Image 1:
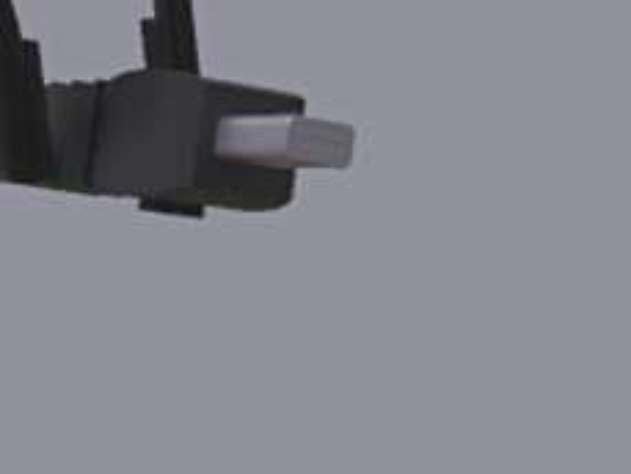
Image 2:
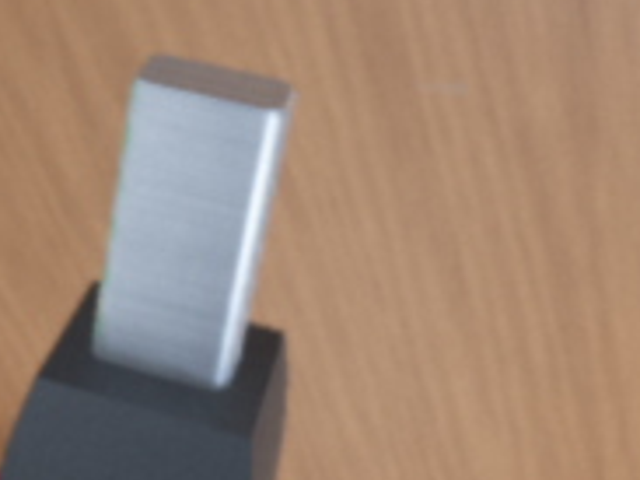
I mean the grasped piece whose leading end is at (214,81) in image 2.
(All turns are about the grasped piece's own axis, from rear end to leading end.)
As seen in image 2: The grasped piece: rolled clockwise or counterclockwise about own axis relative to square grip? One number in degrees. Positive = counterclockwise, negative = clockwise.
-19
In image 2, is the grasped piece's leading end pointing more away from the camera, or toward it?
Toward
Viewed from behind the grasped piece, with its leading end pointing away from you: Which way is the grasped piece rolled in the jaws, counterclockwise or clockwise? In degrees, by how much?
Counterclockwise, 19 degrees
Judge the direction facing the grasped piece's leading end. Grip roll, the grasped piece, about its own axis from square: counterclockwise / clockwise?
Clockwise
